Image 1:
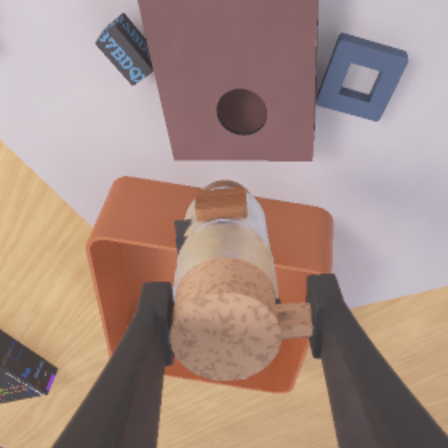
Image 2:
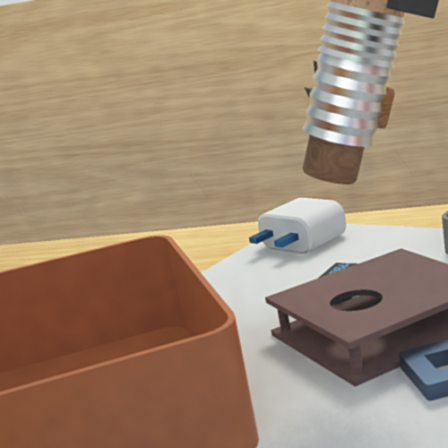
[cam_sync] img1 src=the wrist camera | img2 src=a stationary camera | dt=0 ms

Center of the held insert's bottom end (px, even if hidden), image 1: [225, 206]
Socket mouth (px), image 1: [241, 113]
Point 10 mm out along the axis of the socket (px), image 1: [239, 125]
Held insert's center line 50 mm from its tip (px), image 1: [225, 267]
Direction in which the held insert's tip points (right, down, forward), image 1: [-0.03, -0.56, 0.83]
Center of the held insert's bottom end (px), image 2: [329, 176]
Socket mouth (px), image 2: [356, 300]
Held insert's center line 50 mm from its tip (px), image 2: [355, 59]
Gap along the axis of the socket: 60 mm
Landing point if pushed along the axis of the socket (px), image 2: [347, 303]
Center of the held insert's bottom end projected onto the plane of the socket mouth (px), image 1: [243, 123]

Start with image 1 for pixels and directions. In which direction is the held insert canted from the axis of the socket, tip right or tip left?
Left

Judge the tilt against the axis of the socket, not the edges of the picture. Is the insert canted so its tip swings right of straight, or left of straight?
Left

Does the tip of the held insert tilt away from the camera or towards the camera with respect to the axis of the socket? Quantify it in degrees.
Away, 20°

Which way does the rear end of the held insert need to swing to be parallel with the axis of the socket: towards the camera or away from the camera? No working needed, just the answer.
Away

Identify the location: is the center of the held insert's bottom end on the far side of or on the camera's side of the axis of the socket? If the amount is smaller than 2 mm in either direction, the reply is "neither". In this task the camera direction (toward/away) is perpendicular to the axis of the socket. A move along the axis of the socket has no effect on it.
Far side

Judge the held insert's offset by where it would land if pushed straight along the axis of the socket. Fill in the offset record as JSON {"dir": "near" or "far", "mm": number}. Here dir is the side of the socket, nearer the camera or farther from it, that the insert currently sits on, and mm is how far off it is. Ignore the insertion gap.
{"dir": "far", "mm": 5}
